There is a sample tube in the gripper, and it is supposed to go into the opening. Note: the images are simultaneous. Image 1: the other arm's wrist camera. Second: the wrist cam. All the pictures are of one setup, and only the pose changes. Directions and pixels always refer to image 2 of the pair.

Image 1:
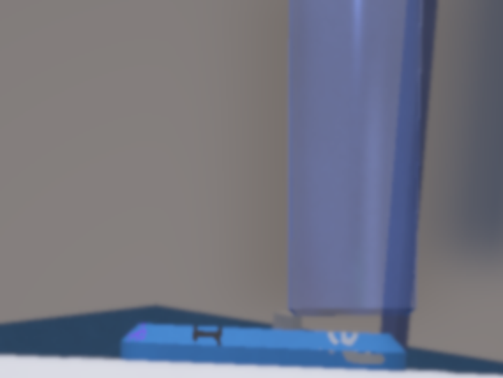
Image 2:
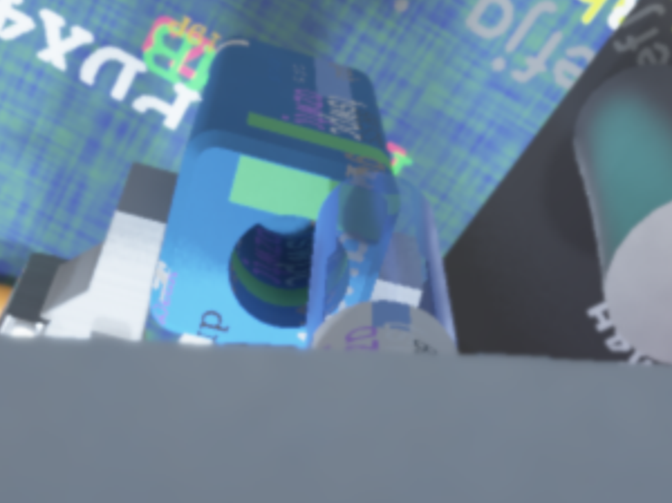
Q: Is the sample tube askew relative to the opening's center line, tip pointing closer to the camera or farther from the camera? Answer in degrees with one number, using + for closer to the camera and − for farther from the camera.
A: 0
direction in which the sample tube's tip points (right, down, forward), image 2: [0.03, -0.48, 0.88]

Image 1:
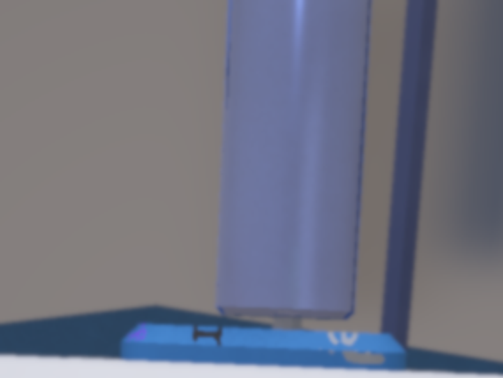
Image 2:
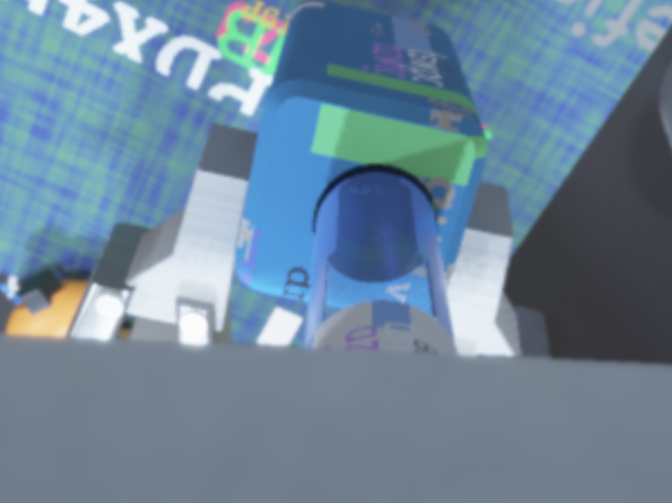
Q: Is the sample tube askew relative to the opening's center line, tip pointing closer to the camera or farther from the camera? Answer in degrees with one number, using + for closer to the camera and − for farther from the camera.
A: 0
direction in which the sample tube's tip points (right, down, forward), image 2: [0.03, -0.48, 0.88]

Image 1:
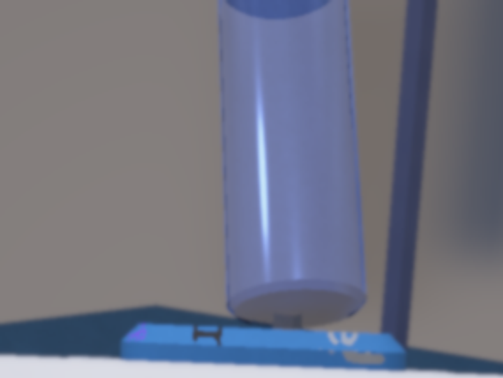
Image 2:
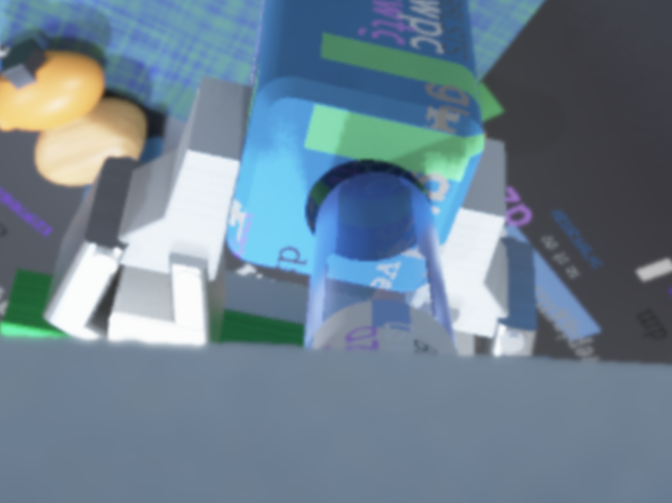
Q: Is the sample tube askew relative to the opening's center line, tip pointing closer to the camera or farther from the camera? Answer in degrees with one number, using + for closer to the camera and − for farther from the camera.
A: -18
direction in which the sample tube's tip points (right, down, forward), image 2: [0.03, -0.48, 0.88]

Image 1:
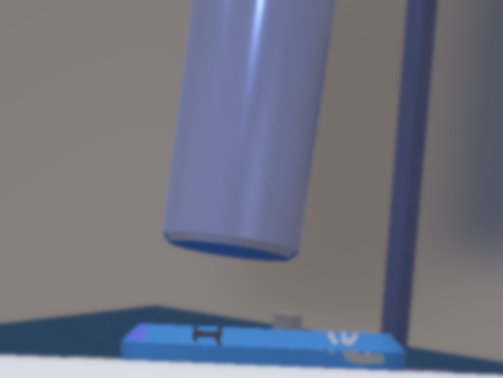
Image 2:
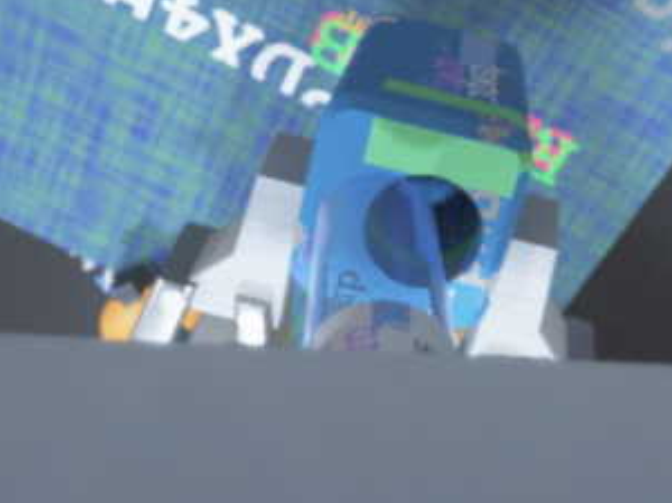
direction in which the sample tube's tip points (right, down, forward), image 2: [0.03, -0.48, 0.88]

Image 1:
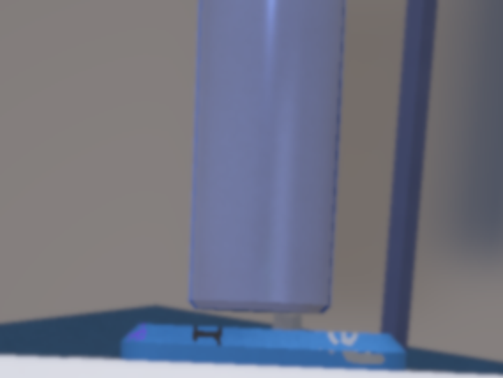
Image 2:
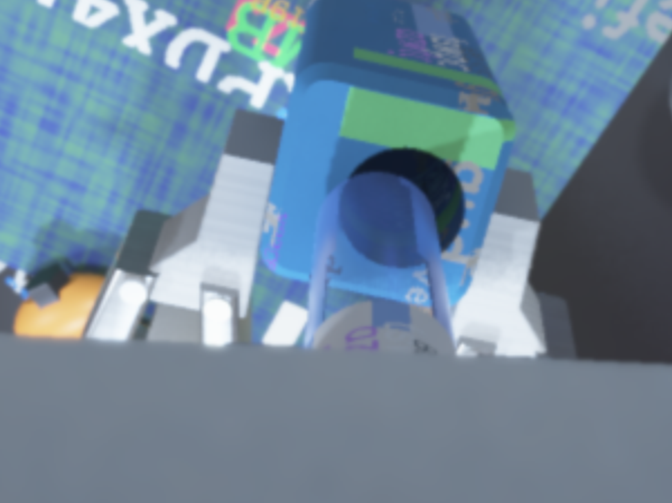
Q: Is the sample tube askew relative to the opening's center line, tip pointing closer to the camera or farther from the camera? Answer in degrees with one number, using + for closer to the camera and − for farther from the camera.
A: 0
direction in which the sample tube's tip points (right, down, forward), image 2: [0.03, -0.48, 0.88]

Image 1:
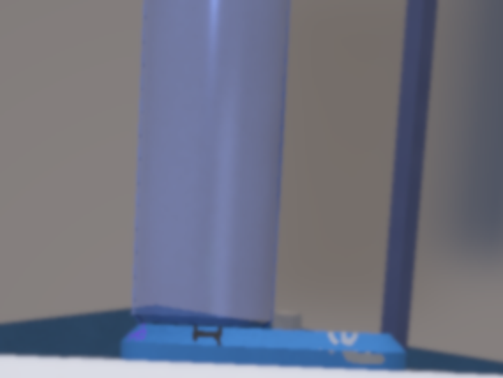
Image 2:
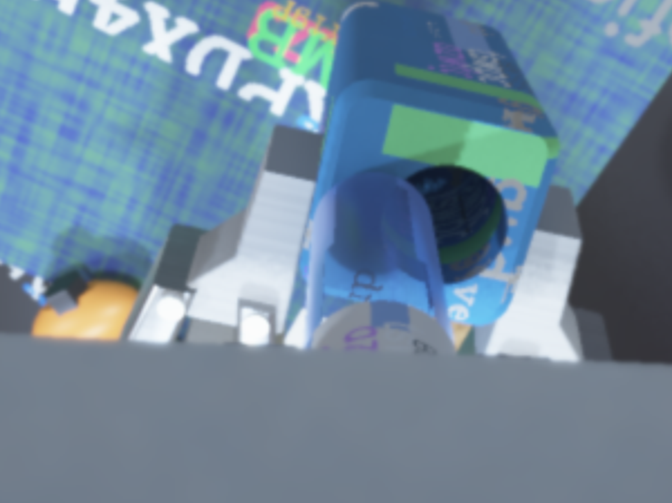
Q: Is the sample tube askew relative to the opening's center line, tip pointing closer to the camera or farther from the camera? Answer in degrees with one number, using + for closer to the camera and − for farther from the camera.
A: 0
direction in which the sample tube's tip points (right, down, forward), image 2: [0.02, -0.48, 0.88]
